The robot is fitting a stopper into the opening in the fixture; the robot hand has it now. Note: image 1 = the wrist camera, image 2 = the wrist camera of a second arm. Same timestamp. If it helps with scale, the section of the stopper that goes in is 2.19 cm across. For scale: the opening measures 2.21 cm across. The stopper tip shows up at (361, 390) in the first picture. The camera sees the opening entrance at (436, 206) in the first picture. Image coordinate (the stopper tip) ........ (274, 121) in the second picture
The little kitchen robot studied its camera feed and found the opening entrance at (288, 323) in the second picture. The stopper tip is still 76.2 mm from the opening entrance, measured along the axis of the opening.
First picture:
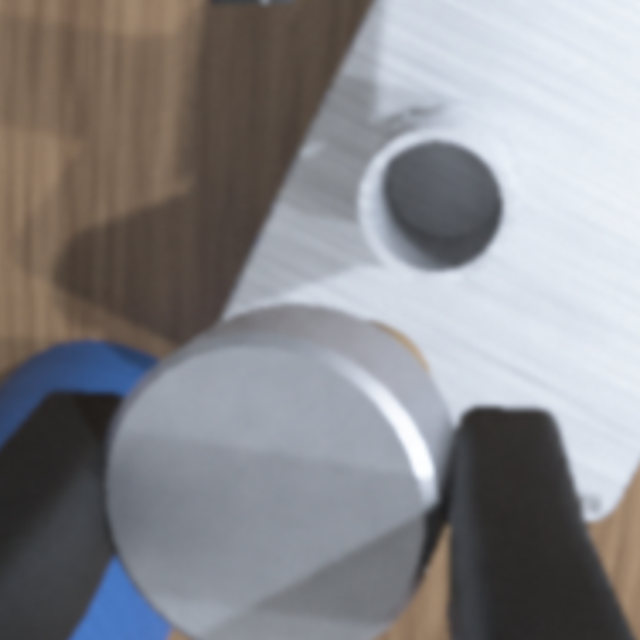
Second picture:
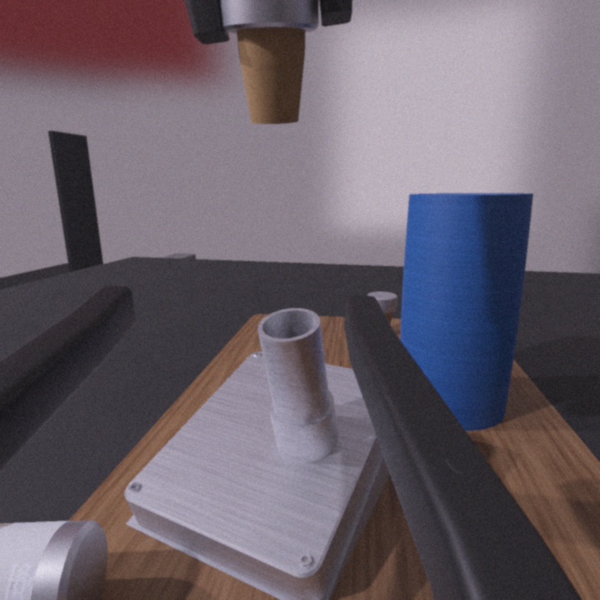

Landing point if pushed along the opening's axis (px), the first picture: (405, 276)
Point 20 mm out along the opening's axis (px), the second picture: (281, 280)
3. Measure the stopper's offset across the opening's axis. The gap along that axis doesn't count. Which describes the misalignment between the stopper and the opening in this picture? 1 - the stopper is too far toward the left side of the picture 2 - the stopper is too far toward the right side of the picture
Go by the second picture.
2
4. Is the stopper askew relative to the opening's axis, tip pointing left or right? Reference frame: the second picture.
Left
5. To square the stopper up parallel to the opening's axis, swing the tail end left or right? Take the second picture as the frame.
Left
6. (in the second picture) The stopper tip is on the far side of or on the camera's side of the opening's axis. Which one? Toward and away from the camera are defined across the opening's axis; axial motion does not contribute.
Far side
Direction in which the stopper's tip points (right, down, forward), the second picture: [0.02, 0.88, 0.48]
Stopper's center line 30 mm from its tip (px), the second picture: (270, 20)
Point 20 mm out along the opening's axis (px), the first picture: (430, 222)
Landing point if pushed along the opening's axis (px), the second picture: (301, 308)
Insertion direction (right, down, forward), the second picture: [0.12, 0.88, 0.46]
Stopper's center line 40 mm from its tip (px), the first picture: (269, 499)
